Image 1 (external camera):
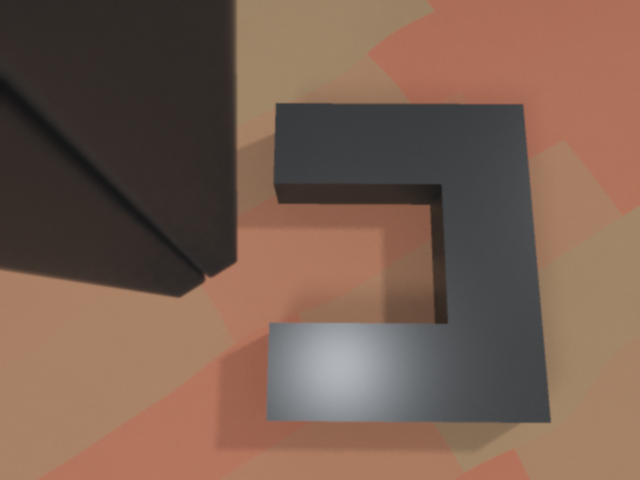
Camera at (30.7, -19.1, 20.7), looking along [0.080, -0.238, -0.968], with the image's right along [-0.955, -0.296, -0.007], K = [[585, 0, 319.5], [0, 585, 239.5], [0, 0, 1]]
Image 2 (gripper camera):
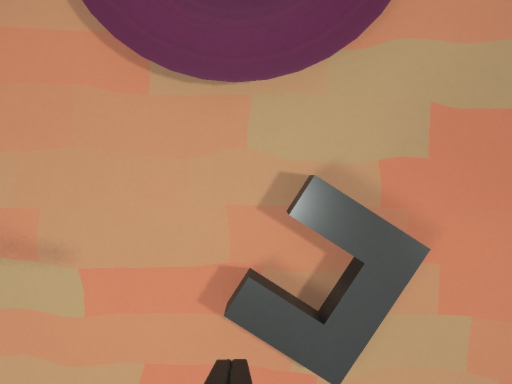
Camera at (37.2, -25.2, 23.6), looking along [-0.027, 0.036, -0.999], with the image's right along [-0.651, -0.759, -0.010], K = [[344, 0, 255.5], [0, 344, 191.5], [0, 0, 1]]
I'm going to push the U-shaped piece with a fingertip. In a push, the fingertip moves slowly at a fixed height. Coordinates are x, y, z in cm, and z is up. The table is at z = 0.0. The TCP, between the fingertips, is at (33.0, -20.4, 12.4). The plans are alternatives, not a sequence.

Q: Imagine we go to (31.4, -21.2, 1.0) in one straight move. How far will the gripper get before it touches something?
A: About 10.4 cm

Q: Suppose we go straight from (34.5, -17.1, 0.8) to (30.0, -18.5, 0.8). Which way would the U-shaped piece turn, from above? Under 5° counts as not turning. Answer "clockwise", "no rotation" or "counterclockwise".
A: counterclockwise

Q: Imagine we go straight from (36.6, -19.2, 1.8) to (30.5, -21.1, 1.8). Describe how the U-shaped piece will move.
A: It slides, and turns counterclockwise by about 15° (seen from above).

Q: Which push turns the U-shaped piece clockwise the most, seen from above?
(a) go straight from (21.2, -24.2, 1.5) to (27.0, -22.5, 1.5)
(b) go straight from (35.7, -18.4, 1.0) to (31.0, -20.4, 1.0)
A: (a)

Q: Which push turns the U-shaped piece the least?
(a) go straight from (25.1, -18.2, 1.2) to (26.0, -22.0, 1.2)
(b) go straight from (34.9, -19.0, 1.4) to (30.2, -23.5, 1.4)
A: (b)

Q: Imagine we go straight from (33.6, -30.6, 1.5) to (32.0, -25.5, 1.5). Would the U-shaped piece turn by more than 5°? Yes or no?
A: Yes

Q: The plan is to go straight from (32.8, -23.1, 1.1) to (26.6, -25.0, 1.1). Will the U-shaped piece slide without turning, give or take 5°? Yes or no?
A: Yes

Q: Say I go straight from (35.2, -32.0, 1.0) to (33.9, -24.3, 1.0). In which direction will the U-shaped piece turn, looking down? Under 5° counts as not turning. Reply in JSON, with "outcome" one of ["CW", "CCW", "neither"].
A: {"outcome": "CCW"}

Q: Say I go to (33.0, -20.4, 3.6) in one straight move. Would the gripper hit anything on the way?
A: No.

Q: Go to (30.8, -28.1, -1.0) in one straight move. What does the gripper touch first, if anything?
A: The U-shaped piece

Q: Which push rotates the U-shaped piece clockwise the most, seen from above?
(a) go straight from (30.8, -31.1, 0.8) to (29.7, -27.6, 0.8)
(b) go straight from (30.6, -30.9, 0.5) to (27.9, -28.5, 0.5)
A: (b)
